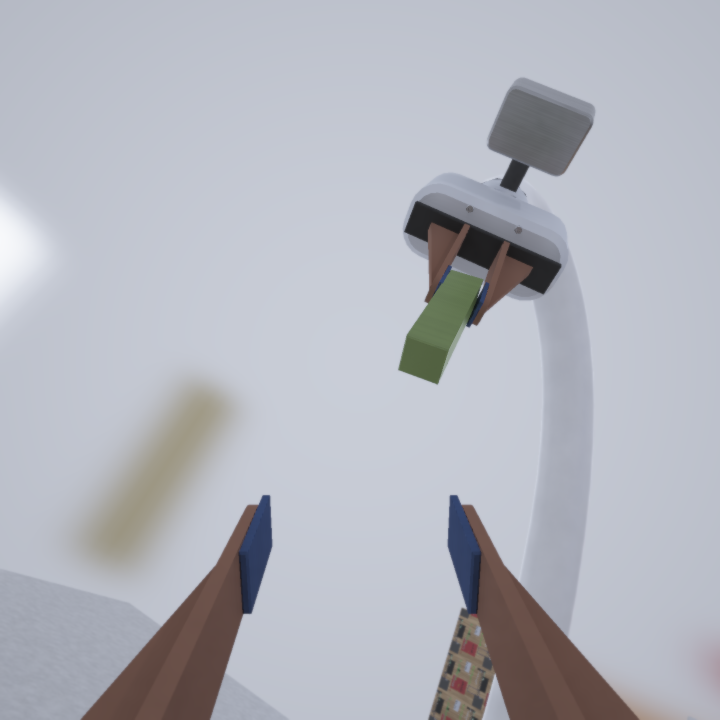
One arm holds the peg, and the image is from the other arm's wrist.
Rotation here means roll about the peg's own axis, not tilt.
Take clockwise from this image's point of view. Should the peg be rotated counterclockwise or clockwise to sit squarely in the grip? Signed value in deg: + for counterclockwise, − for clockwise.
-9
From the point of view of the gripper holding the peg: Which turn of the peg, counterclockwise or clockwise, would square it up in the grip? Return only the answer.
counterclockwise
